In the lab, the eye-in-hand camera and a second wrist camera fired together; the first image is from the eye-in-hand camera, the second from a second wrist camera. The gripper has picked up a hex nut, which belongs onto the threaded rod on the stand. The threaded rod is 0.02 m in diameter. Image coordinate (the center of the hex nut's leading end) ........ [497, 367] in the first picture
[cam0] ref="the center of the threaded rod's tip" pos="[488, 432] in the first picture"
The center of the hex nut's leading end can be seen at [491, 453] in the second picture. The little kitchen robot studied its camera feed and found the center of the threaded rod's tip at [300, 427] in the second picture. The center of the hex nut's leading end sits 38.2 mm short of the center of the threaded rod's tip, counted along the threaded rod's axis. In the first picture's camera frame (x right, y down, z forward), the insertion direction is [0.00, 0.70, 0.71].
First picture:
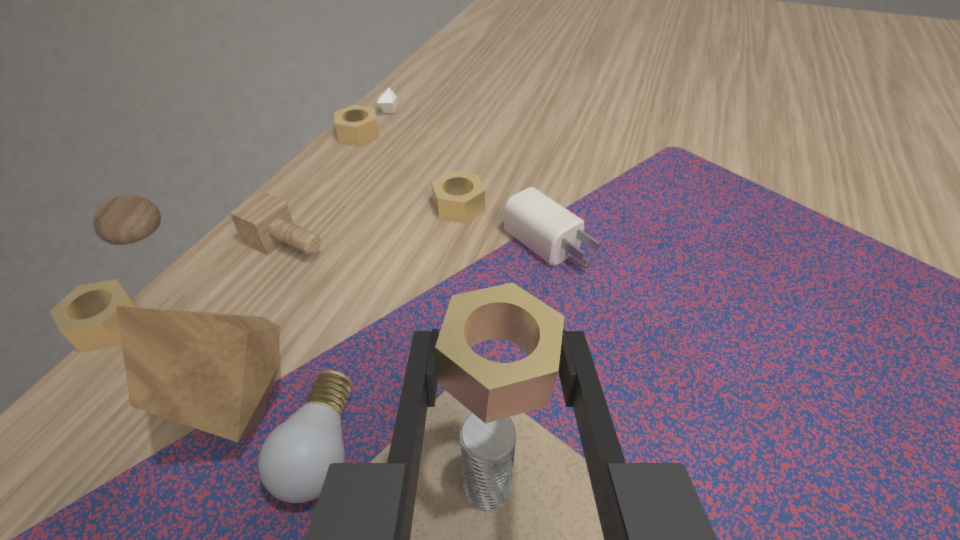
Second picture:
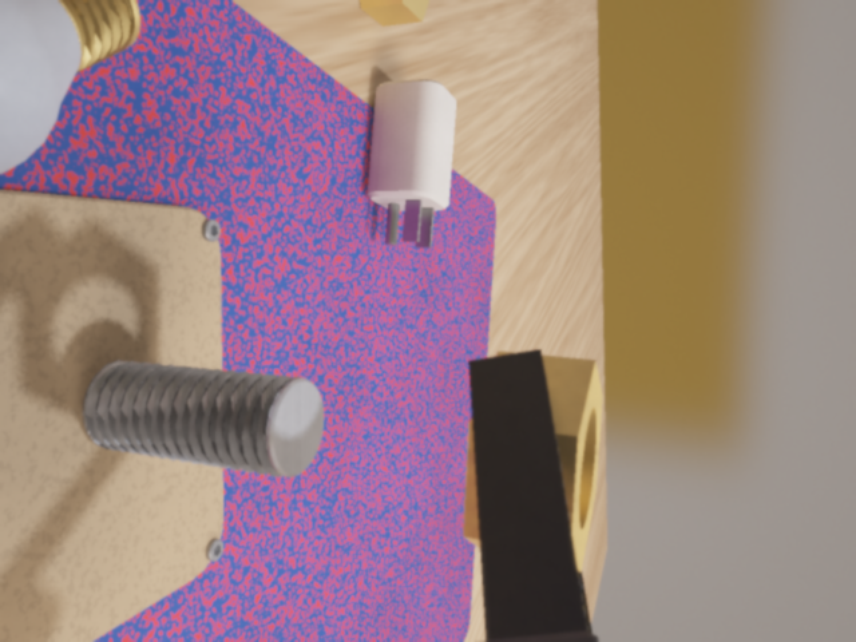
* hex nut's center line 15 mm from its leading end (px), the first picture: [501, 335]
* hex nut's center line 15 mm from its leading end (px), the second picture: [576, 466]
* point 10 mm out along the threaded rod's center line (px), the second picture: [345, 433]
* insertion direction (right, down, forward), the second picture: [-0.92, -0.05, 0.38]
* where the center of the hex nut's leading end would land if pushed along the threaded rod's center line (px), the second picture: [306, 430]
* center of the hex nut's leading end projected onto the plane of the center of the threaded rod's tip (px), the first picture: [494, 429]
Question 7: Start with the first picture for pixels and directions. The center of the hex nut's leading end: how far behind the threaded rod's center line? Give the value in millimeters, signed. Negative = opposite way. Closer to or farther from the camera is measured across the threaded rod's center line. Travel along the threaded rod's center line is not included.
1.1
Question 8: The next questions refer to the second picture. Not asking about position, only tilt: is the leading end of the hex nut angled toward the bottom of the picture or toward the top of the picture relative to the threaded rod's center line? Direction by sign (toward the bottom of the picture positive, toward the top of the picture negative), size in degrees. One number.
-1
